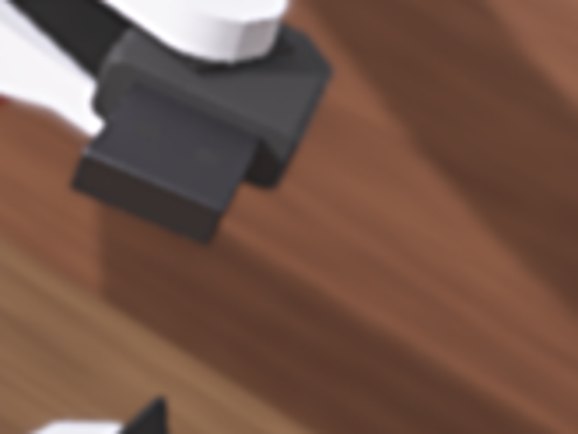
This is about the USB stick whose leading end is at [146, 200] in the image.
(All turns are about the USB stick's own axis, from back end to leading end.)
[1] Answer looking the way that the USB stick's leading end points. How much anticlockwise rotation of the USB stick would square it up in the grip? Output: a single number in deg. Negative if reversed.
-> -5
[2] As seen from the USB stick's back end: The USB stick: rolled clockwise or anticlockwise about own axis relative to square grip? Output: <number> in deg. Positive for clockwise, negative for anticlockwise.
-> -5
